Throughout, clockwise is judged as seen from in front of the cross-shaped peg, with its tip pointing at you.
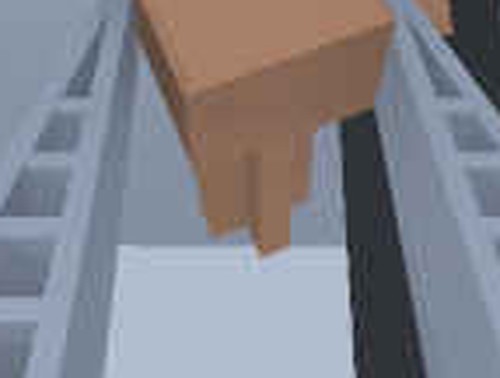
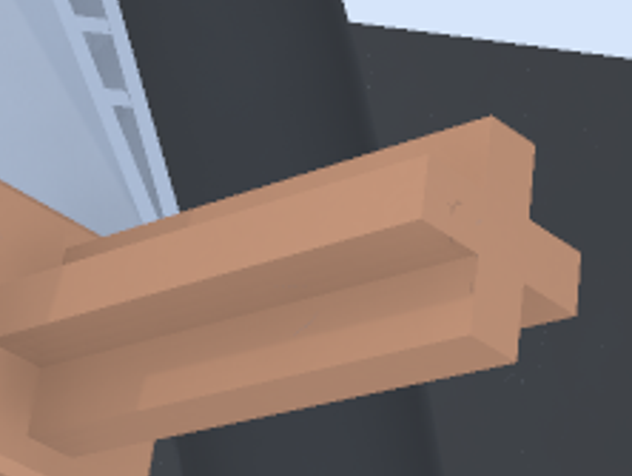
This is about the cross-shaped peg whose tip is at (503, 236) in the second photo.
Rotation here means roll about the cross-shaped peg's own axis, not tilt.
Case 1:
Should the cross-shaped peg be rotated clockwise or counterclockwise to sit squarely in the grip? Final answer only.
counterclockwise
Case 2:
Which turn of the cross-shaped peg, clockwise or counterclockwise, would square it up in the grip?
counterclockwise
